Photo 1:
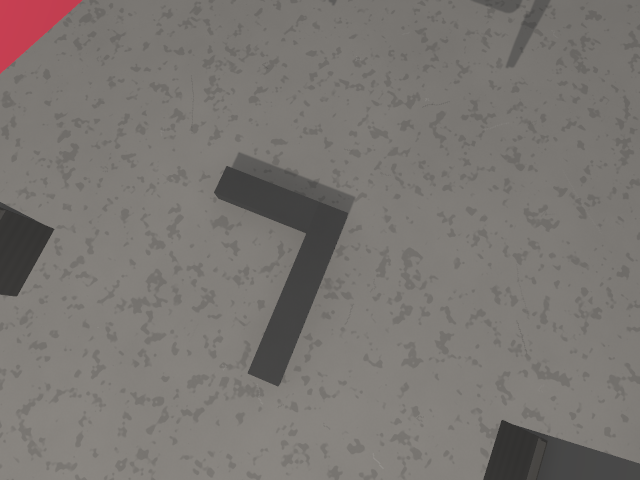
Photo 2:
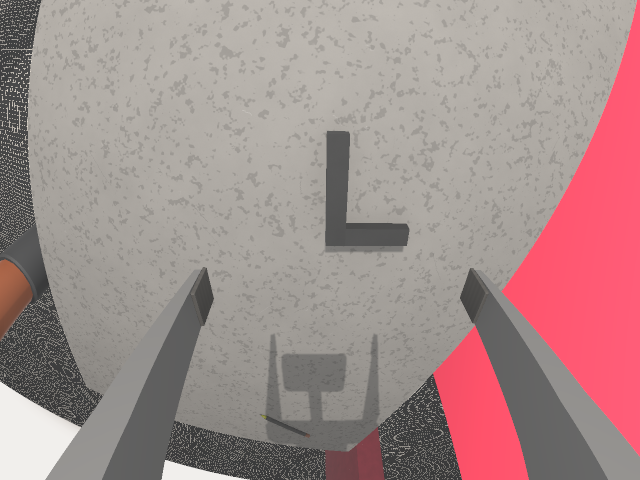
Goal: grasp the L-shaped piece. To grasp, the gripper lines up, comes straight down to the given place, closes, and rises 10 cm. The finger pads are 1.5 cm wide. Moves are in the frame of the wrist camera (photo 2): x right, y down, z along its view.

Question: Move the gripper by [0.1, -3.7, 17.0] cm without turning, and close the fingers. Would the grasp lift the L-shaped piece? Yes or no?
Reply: No
